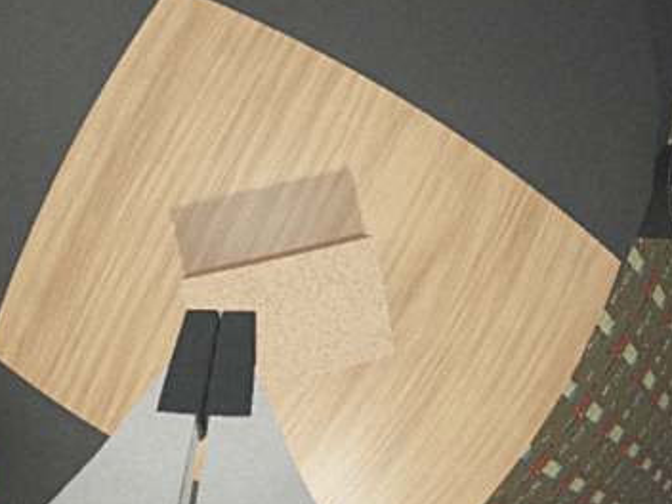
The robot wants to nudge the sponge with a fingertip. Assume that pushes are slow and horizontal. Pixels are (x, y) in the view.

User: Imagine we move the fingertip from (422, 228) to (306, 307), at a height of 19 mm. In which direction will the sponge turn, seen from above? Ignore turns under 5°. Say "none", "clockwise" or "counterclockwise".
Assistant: none
